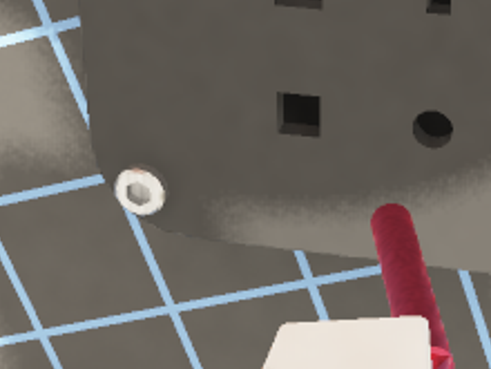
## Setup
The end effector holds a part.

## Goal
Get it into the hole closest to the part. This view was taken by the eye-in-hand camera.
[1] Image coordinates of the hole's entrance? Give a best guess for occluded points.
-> (432, 129)
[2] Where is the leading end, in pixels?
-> (390, 220)
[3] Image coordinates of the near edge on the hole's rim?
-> (439, 112)
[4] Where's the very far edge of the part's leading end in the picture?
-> (384, 237)
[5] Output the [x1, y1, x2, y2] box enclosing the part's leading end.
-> [370, 201, 411, 238]
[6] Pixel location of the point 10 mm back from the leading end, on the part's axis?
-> (405, 277)
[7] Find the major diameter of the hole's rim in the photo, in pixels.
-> 41 px
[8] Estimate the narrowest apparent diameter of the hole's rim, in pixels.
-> 37 px
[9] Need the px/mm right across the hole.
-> 10.4
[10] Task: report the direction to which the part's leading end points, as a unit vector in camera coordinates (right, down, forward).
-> [-0.14, -0.49, 0.86]
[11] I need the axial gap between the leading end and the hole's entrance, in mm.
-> 19.8 mm
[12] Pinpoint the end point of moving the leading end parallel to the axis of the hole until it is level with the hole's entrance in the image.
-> (428, 124)
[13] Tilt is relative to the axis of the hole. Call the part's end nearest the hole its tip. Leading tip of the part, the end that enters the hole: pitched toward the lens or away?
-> Away
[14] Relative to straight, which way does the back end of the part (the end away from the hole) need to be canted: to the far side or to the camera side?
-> Far side
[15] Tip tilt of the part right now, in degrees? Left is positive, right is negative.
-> +16°
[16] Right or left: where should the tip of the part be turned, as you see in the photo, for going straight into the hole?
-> right
